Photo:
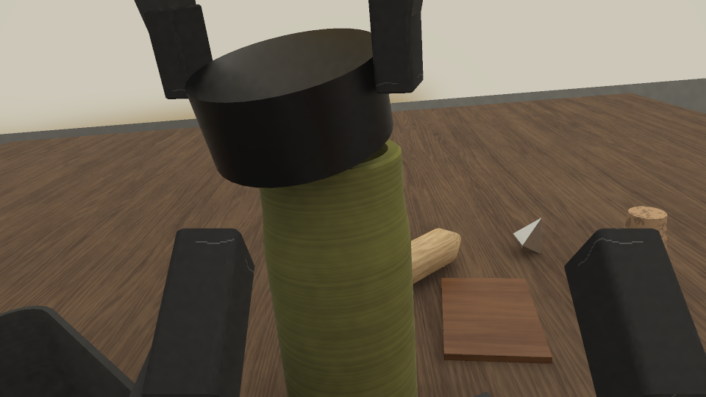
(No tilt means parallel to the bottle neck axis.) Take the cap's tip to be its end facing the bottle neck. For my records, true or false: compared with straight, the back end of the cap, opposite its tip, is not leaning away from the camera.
True
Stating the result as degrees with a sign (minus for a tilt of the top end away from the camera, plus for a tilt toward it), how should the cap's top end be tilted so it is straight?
-12°
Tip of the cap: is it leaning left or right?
Right.
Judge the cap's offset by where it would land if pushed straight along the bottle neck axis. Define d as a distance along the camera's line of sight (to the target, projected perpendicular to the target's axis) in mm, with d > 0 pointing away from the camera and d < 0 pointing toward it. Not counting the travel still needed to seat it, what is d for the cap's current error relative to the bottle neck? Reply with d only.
-15.4
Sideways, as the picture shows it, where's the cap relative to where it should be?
Too far left
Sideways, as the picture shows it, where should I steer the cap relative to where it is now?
Further right
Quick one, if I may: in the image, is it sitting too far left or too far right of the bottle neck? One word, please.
left
